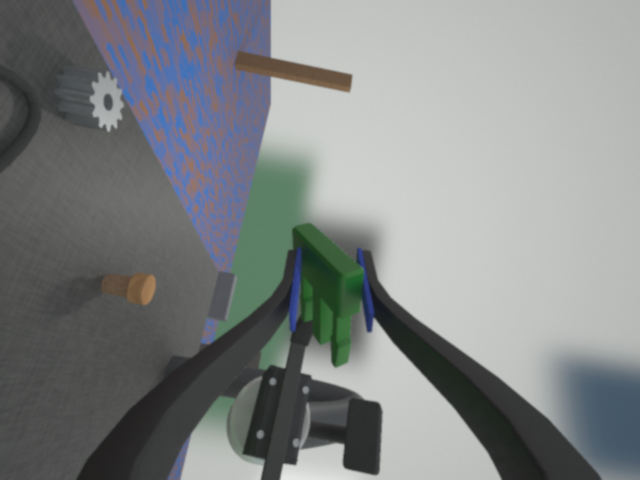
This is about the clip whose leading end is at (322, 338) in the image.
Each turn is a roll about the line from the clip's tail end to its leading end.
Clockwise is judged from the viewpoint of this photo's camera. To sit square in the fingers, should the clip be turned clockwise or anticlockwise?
clockwise

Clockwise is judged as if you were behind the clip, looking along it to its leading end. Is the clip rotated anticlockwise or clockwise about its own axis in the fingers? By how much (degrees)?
28° anticlockwise

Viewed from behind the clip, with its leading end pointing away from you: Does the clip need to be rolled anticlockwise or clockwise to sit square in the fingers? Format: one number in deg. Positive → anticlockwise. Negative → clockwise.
-28
